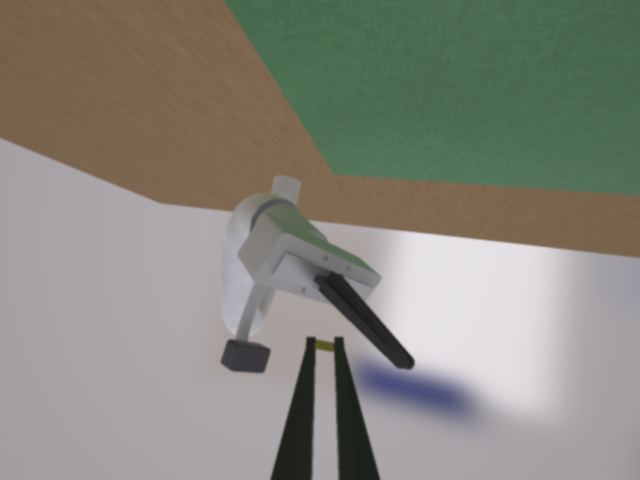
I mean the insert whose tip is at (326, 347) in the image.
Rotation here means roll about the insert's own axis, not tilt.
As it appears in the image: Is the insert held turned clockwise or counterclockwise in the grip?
clockwise
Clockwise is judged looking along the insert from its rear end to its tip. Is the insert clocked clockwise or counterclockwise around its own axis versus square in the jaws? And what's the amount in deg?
clockwise, 11°
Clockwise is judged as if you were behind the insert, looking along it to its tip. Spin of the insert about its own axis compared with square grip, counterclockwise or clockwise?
clockwise
